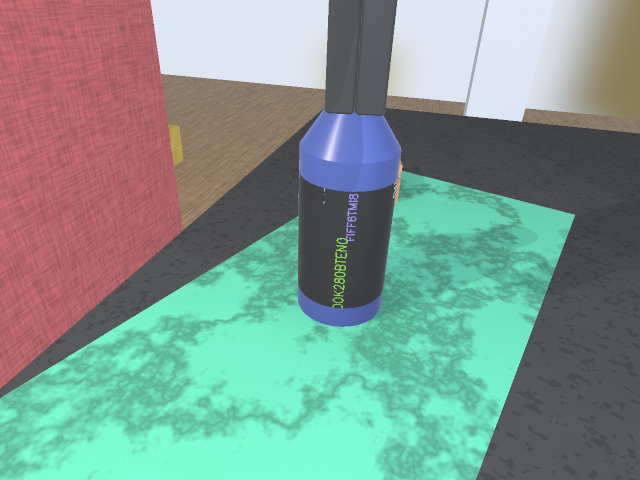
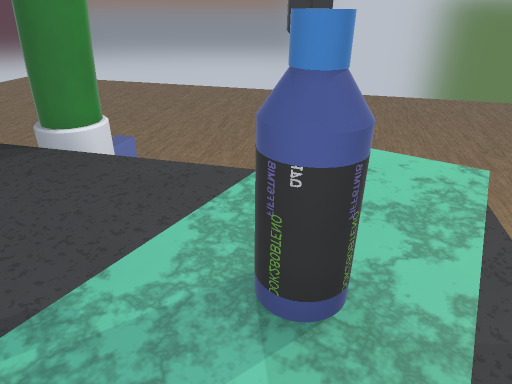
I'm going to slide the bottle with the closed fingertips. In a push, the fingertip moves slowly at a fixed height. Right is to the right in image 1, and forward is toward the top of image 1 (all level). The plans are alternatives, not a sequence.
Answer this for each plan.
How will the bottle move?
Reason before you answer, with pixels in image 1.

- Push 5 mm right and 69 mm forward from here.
Center of mass: (345, 215)
Path: (354, 109) to (354, 78)
The push is 143 mm up, and the edge of the base is 29 mm past the center of mass.
Tipping takes table friction over about 0.2, and most tables have more.
Answer: It starts to tip over.

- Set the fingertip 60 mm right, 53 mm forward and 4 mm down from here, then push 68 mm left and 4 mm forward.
Center of mass: (345, 215)
Path: (461, 95) to (332, 89)
The push is 139 mm up, and the edge of the base is 29 mm past the center of mass.
Tipping takes table friction over about 0.2, and most tables have more.
Answer: It starts to tip over.
